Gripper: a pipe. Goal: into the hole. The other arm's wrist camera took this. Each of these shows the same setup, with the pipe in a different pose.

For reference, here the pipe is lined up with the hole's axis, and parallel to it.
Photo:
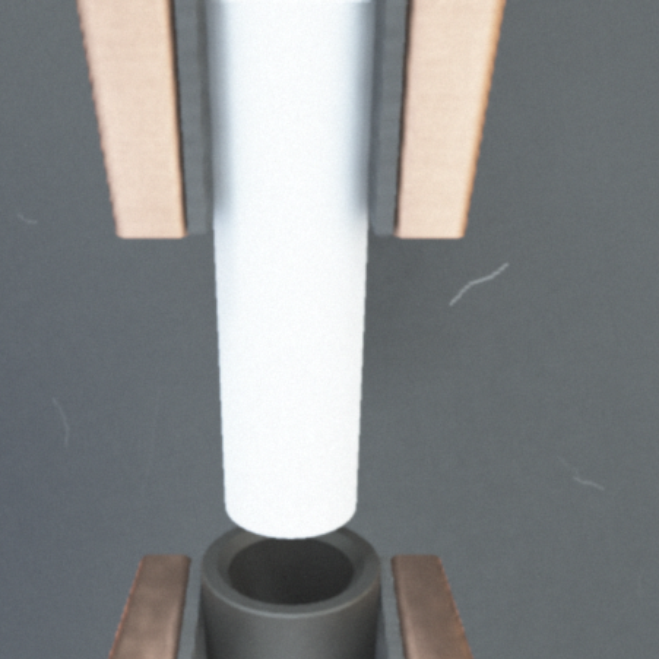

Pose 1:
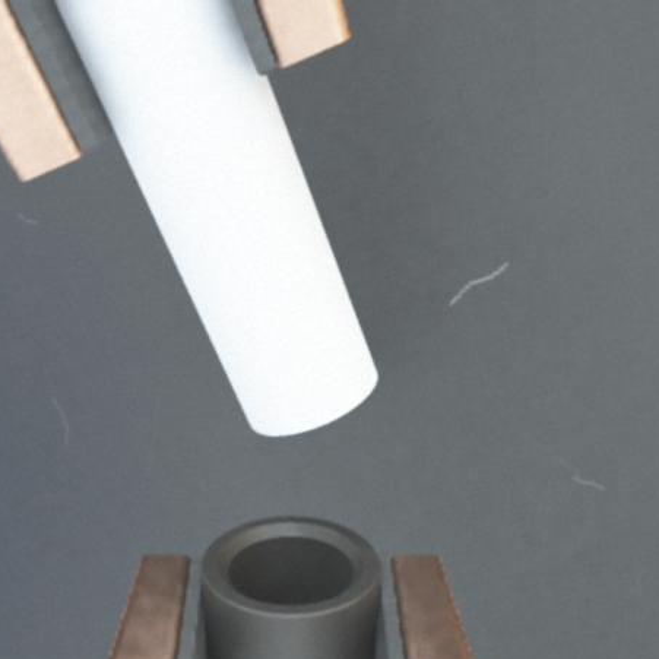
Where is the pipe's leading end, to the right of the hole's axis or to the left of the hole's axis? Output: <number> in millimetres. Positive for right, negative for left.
3.4

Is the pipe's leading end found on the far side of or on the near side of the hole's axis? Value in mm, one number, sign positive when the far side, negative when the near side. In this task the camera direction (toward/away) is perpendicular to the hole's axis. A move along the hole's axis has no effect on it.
3.1

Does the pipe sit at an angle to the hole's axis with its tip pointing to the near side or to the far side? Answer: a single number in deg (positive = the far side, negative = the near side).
0.7
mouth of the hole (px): (290, 561)

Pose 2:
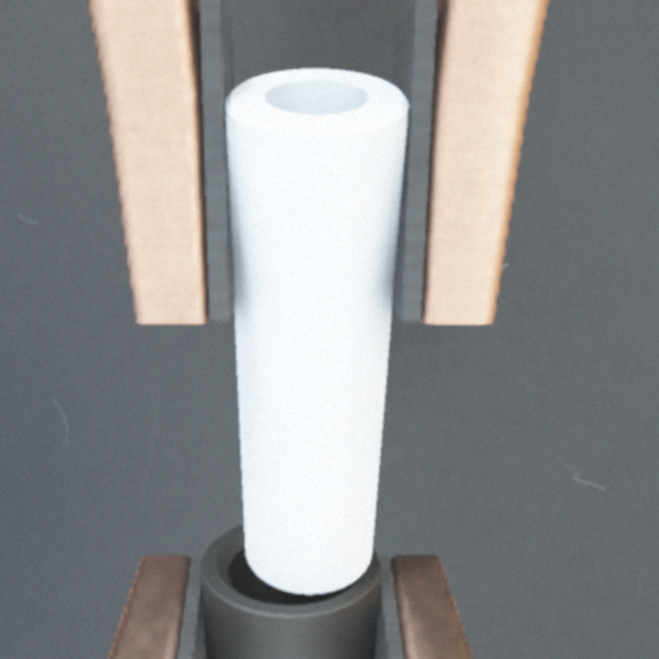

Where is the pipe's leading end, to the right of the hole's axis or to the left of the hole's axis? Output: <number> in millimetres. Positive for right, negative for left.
3.0

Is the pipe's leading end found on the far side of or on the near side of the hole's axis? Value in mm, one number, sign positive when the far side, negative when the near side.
-0.3

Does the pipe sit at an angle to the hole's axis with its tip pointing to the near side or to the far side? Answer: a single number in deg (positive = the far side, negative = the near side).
11.0
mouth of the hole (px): (290, 561)

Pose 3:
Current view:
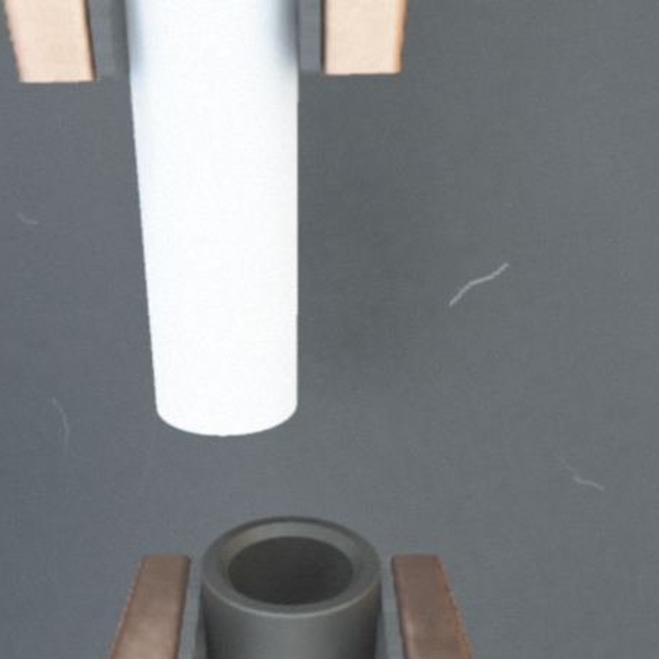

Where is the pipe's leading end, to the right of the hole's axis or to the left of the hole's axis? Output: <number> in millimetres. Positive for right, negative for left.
-9.7

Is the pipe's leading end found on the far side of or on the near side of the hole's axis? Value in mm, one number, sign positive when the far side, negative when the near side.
0.4

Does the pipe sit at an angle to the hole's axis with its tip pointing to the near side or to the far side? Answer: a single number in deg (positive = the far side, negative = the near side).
0.0
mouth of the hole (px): (290, 561)

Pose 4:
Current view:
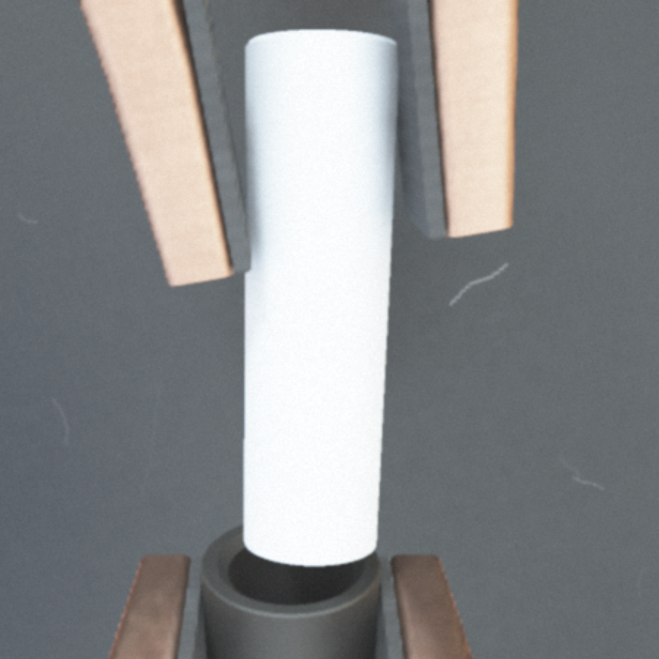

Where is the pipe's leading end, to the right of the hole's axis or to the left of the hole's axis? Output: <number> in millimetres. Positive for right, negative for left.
3.2

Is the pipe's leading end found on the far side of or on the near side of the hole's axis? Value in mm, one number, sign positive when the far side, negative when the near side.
-4.3

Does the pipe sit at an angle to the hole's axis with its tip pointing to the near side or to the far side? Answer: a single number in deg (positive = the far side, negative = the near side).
-12.9
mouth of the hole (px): (290, 561)

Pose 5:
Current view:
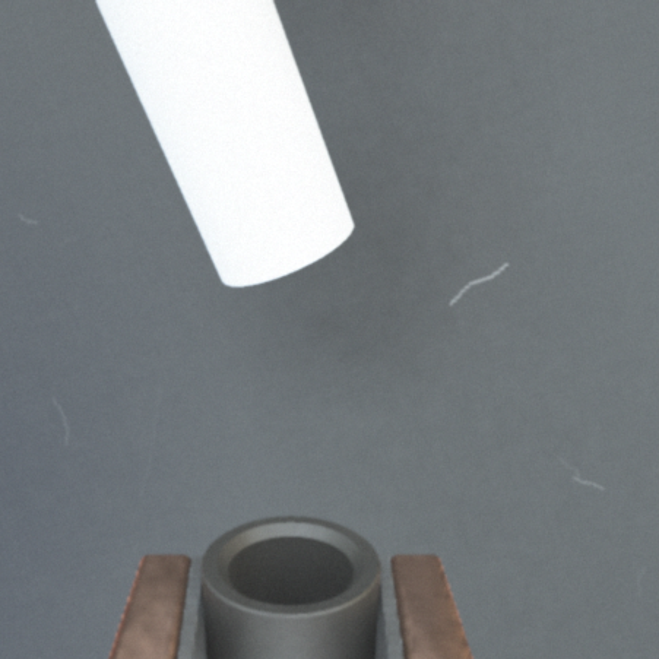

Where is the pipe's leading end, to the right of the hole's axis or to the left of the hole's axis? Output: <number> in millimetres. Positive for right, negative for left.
-0.6

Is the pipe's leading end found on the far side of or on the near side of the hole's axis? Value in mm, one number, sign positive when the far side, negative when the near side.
9.3

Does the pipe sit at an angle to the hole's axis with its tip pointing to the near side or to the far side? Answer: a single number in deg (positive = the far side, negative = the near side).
1.3
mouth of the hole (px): (290, 561)

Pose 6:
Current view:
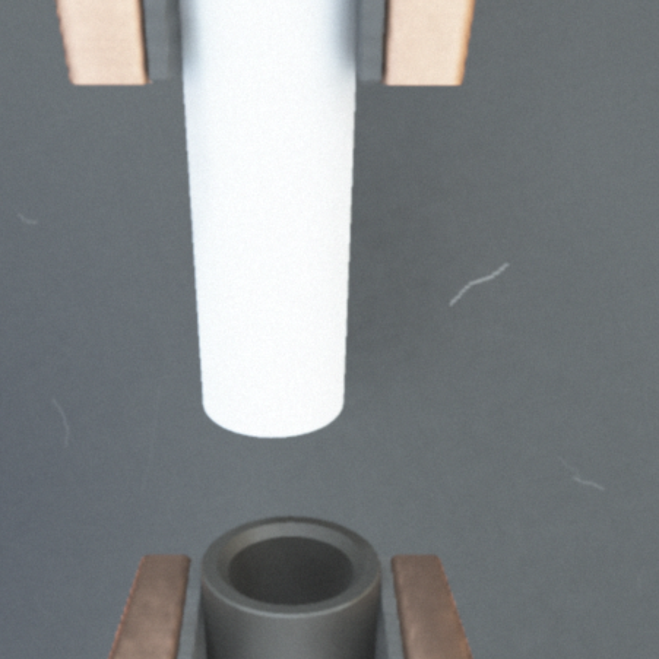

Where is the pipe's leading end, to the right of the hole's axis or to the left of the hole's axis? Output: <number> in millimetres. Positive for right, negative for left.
-2.6

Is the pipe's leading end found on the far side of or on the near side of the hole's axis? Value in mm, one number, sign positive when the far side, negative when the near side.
-0.3

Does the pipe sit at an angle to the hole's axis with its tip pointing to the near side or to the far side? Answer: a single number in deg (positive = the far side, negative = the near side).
5.0
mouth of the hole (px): (290, 561)

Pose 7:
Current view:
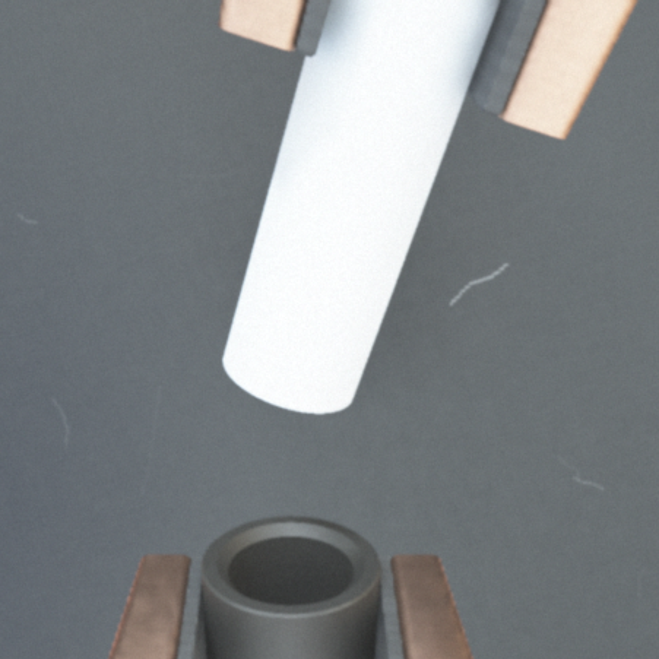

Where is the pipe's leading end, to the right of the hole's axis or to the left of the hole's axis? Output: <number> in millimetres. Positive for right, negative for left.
-0.3

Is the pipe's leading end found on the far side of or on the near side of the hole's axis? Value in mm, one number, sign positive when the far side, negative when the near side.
5.6

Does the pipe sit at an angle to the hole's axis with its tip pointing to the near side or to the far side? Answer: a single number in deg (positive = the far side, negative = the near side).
3.9
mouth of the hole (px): (290, 561)
